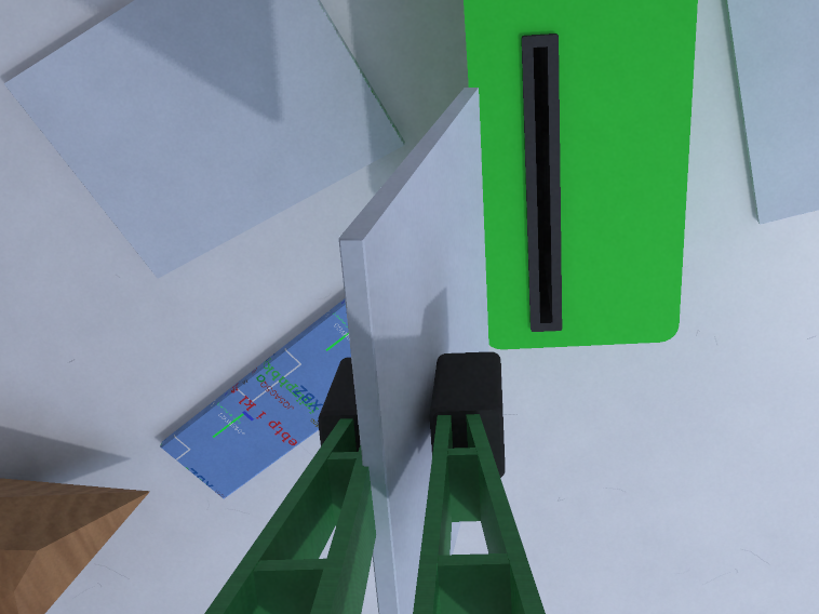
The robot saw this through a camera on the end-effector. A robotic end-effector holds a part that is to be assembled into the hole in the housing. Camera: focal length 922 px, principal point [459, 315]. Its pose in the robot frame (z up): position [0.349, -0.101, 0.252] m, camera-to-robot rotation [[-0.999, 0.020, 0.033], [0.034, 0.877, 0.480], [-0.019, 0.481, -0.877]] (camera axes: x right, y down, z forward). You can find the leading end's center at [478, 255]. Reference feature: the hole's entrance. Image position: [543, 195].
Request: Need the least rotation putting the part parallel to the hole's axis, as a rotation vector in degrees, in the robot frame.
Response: [-5, -8, 0]
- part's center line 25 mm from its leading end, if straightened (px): [478, 313]
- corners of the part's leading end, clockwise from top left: [464, 88], [478, 88], [491, 401], [478, 400]
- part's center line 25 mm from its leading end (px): [460, 303]
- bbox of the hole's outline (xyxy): [533, 46, 552, 323]
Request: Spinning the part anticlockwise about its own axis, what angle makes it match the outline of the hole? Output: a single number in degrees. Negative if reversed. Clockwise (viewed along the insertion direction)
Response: +0.4
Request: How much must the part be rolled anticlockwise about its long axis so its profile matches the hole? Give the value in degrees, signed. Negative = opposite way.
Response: +0.4
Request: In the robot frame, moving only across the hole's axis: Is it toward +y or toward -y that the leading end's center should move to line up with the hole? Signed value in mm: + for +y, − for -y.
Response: -1
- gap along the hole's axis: 32 mm
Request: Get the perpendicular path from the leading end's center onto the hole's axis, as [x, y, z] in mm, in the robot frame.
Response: [-15.3, -0.5, 0.0]
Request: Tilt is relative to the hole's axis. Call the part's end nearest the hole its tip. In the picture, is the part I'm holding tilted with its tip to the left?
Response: No
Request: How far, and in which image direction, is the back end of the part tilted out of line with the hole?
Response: 7.3° to the left
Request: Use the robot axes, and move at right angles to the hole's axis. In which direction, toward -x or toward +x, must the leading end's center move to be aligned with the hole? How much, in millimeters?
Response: 15 mm -x
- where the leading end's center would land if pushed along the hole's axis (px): [478, 199]
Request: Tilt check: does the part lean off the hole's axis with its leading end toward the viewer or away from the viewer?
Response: away
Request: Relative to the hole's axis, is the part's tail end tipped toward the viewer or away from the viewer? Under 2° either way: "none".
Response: toward
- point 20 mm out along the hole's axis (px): [549, 229]
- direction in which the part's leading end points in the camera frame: [0.15, -0.40, 0.90]
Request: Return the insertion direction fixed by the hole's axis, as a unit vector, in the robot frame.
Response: [0.00, 0.00, -1.00]
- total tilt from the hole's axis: 9.1°
